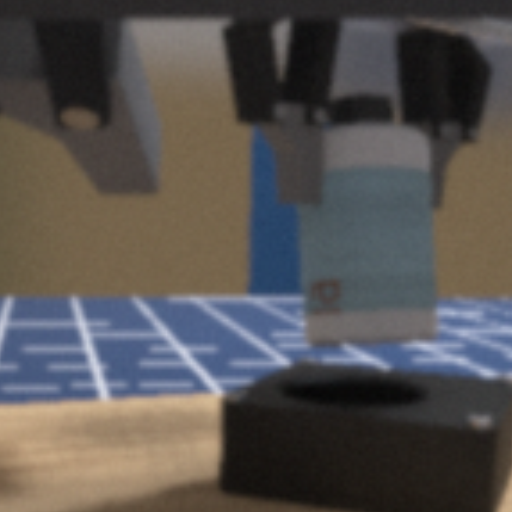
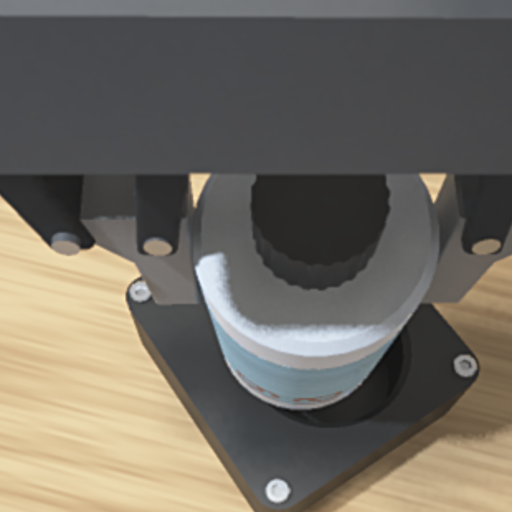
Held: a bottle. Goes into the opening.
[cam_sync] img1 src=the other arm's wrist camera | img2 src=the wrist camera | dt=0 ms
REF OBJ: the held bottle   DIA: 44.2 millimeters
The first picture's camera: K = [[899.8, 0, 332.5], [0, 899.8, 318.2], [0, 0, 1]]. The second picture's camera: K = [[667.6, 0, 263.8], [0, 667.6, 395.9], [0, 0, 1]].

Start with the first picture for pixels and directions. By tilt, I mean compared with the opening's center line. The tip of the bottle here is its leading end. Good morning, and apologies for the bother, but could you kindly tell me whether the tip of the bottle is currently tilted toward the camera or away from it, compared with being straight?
Toward
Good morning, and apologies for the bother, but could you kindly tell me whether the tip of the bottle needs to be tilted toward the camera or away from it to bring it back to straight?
Away
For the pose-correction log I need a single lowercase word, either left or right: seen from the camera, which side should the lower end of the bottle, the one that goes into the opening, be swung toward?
left
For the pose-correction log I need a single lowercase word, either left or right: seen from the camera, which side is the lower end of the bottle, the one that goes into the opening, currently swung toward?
right
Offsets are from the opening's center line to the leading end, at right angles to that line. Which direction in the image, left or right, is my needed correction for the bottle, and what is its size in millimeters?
Left, 5.7 mm
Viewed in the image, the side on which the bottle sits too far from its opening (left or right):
Right
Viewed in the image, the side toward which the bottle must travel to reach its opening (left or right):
Left
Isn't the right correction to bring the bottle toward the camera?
Yes
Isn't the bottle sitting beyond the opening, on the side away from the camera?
Yes
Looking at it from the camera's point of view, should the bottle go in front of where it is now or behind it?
front
